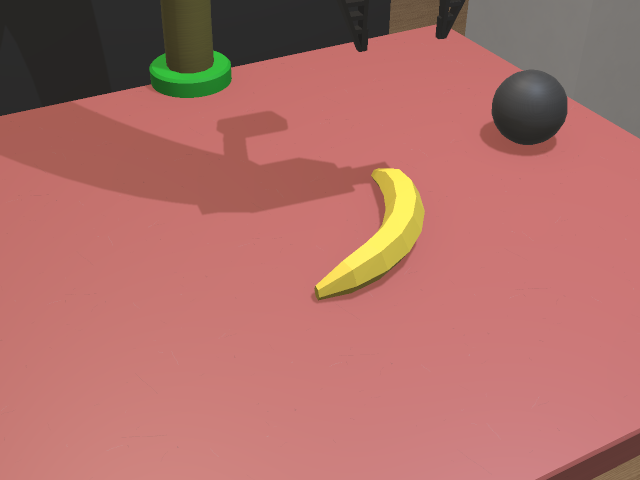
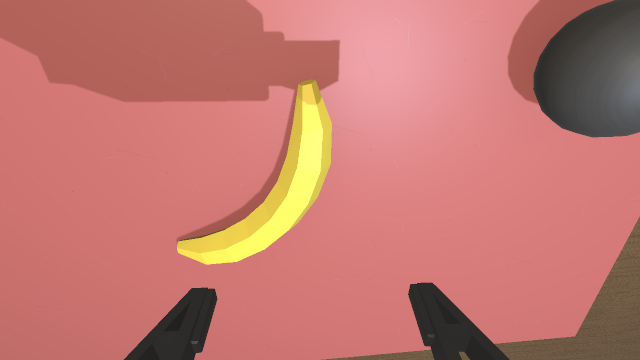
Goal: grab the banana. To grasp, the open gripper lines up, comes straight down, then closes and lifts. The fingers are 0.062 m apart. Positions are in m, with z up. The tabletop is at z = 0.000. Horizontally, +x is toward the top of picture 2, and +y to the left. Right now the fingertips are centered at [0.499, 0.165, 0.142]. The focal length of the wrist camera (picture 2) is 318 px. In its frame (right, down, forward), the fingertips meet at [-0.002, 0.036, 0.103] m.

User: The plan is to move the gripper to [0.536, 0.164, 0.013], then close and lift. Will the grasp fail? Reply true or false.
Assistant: true
